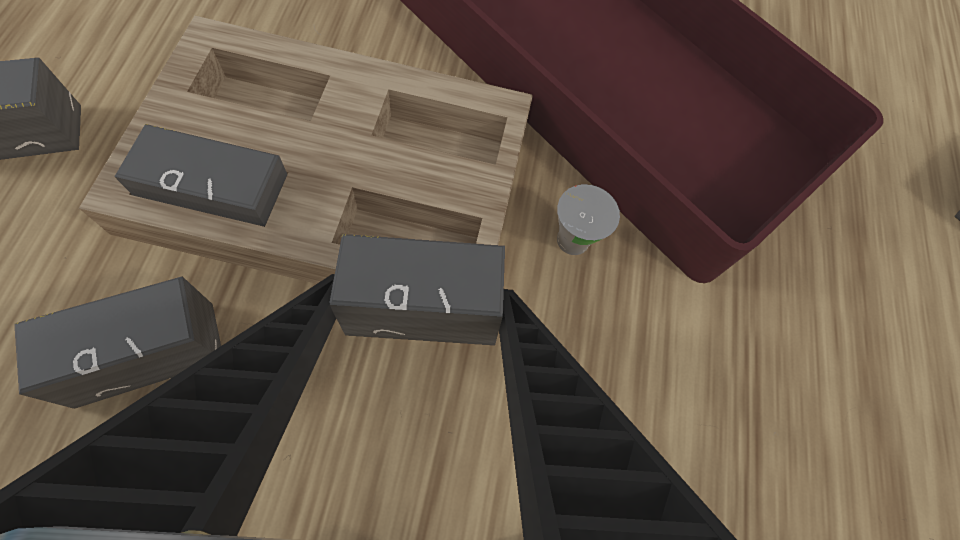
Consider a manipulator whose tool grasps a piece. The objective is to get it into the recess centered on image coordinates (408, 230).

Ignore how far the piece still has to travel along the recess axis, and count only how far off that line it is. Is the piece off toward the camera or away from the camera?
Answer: toward the camera
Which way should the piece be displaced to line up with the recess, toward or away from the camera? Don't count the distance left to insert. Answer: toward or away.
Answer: away
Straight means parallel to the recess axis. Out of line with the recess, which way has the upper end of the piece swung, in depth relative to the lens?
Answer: Away from the lens
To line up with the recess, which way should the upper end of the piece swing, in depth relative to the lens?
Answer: Toward the lens
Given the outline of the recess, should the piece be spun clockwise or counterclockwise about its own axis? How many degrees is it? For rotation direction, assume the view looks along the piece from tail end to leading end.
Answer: 9° clockwise
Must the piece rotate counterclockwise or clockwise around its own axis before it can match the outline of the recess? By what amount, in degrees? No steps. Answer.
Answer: 9° clockwise
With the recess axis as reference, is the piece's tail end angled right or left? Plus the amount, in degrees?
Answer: 2° left
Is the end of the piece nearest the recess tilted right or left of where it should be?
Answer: right
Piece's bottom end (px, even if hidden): (423, 309)
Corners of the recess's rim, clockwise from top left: (352, 187), (482, 218), (468, 275), (331, 242)
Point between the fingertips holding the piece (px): (422, 293)
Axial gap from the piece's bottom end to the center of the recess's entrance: 2.5 mm
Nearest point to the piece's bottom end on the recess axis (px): (408, 226)
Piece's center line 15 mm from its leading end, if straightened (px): (423, 291)
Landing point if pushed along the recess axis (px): (423, 311)
